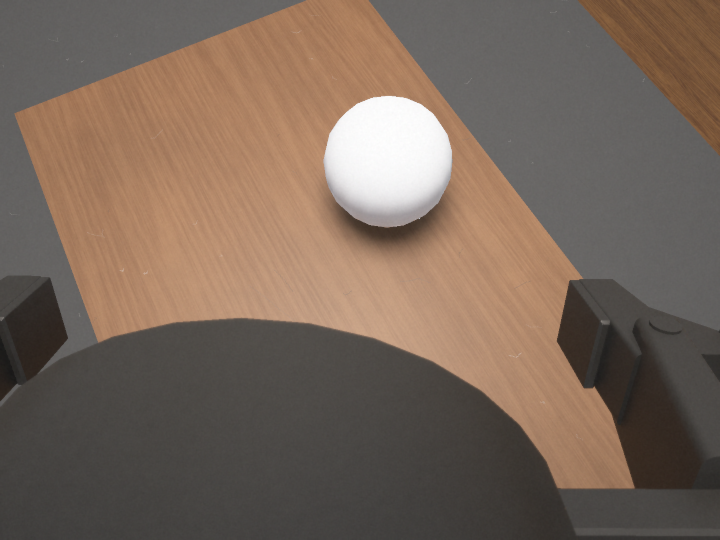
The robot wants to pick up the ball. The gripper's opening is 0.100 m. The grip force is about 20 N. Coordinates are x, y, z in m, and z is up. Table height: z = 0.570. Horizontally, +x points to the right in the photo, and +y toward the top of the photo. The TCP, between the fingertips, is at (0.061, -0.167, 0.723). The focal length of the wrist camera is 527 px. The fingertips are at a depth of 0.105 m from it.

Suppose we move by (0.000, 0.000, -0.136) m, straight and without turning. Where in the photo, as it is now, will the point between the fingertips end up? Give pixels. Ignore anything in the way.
(337, 409)

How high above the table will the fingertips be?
0.018 m

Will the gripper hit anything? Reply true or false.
false

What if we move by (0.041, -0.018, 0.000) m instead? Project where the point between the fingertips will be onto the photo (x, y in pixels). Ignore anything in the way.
(530, 401)

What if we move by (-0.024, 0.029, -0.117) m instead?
(280, 332)

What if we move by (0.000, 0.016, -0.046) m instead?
(326, 309)

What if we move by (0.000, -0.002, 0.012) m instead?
(305, 296)
